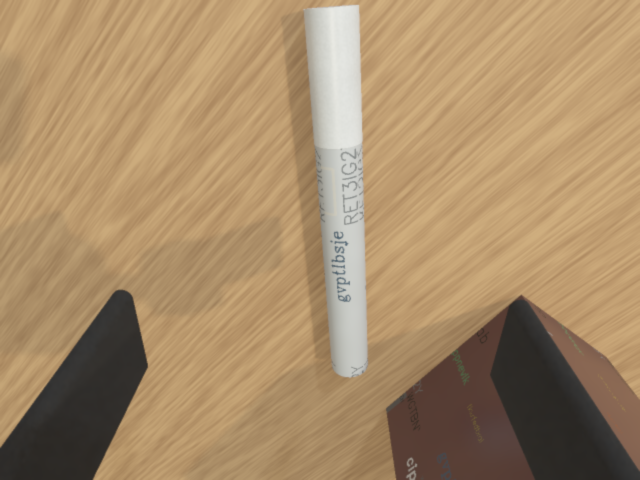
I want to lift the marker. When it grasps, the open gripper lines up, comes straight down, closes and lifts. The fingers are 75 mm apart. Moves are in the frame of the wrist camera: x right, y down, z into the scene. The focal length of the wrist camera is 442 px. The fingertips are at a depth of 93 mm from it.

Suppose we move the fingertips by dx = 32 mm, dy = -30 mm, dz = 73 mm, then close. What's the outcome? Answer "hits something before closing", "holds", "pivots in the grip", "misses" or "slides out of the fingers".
holds

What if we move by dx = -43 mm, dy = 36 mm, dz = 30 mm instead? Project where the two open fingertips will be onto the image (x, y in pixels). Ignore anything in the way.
(32, 439) and (301, 446)

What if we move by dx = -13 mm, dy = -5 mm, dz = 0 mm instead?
(80, 307) and (437, 316)

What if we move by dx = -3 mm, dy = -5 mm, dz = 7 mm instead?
(140, 303) and (472, 312)
